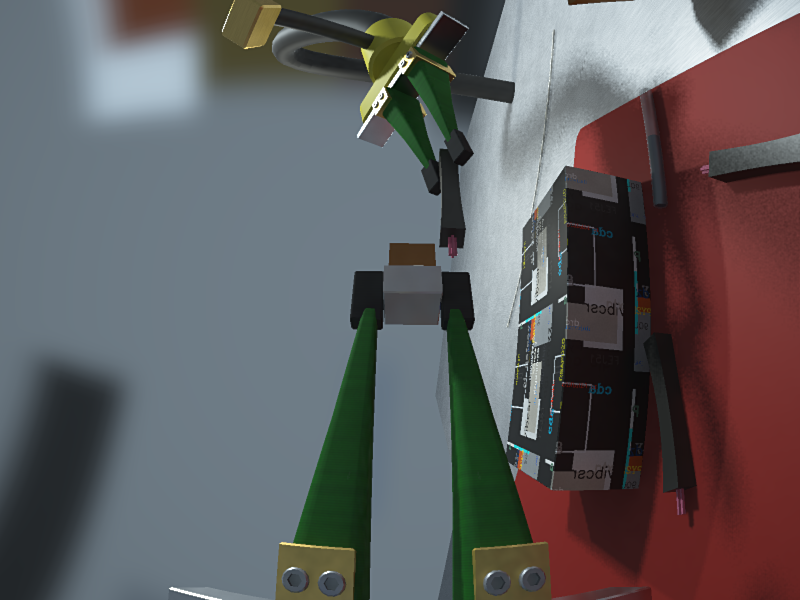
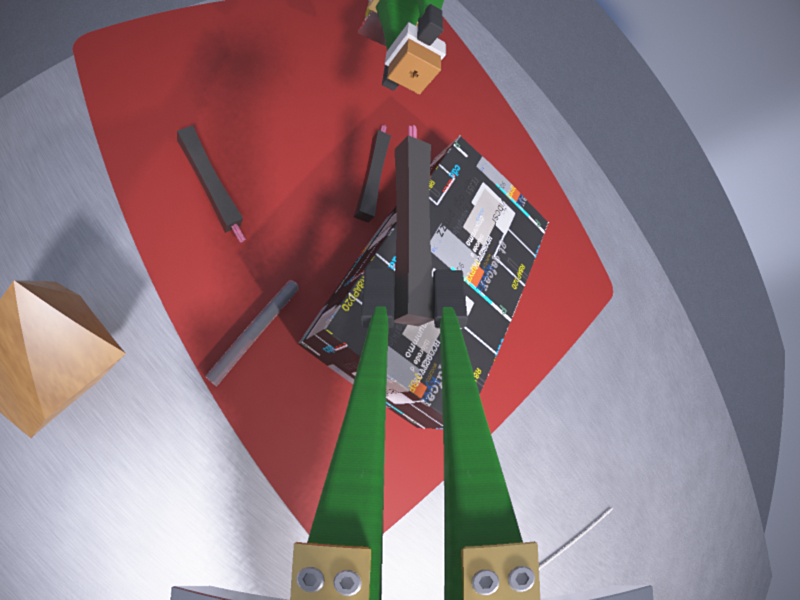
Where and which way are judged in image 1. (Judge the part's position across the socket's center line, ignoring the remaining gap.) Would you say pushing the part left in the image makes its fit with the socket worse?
No

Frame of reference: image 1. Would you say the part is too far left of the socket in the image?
No

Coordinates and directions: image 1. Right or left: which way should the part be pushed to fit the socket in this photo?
It should be pushed to the left.

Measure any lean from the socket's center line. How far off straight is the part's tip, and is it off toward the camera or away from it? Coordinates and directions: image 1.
5.5°, toward the camera

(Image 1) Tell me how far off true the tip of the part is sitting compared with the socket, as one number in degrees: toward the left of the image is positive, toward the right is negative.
2.8°

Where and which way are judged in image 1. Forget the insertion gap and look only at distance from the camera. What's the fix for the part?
Move it toward the camera.

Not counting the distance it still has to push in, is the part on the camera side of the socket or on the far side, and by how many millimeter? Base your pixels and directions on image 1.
On the far side, 12.5 mm.
